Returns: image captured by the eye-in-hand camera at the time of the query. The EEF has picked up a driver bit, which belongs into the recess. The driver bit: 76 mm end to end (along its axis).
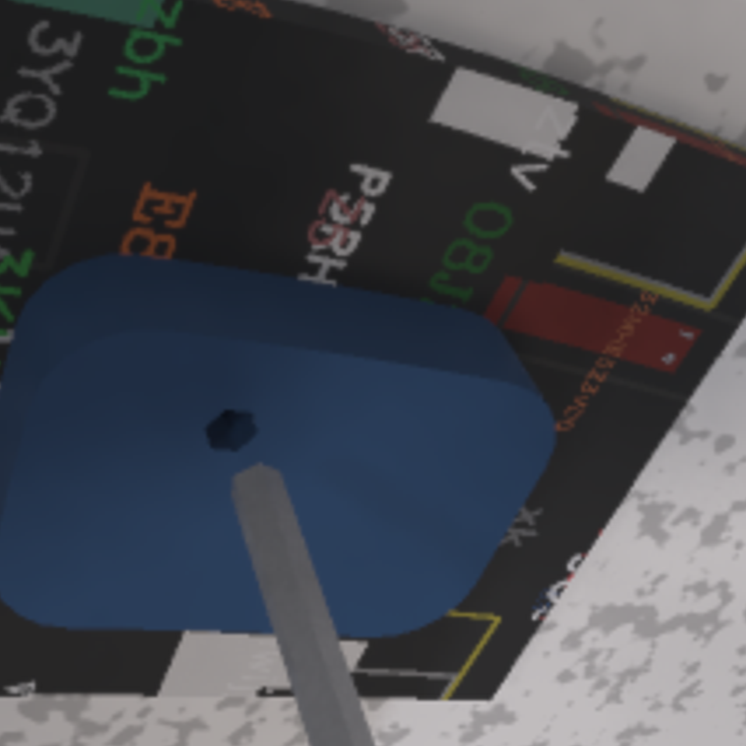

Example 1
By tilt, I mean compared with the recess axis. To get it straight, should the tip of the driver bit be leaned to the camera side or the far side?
Lean it 2° to the far side.

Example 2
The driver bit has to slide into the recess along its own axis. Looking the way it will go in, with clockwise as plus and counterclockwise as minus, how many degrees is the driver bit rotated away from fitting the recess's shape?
+16°

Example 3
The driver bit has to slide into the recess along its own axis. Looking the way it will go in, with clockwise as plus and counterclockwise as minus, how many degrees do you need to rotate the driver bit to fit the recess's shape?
-16°

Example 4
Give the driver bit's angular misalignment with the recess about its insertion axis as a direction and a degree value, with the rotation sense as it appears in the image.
clockwise 16 deg

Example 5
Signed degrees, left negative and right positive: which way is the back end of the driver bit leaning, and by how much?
-2°

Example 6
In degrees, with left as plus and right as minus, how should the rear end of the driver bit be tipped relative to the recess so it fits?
-2°

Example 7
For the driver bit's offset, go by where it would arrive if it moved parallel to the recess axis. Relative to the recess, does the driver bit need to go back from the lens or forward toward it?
Back from the lens, 3.8 mm.

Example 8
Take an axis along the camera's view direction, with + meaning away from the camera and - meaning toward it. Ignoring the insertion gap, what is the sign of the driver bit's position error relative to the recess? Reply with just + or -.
-
